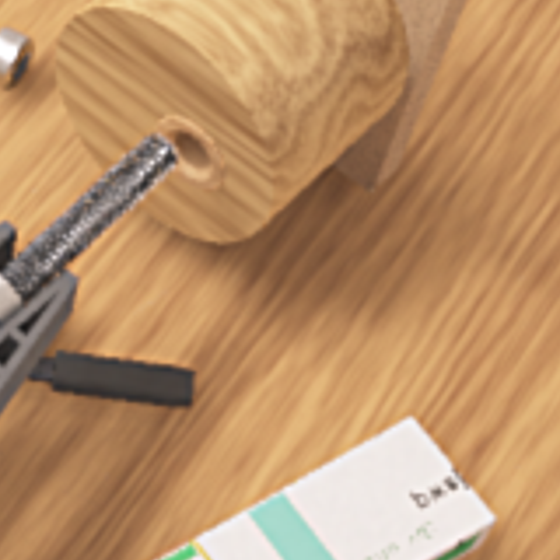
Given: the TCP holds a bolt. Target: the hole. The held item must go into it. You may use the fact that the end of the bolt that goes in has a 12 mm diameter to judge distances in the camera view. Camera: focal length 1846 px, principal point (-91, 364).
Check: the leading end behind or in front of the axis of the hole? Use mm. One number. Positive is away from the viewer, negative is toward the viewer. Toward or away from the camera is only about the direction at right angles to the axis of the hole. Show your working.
Leading end at (163, 149), hole at (188, 154)
Gap along the axis ≈ 12.3 mm
Pushed straight in, it lands at (192, 124)
Its miss has a component of 23.4 px toward the viewer
Scale that way ≈ 1.96 px/mm
Offset = 23.4 / 1.96 = 11.9 mm
Answer: -11.9
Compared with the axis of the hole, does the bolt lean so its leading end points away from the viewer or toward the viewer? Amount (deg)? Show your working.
If it were straight, the bolt would be seen about 58° from end-on
It's seen about 62° from end-on
Its back end leans 62 - 58 = 4° away from the viewer, so its leading end points toward the viewer
Answer: toward, 4 degrees
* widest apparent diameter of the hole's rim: 48 px
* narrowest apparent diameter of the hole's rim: 26 px
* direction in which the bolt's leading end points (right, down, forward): [0.70, -0.64, 0.30]
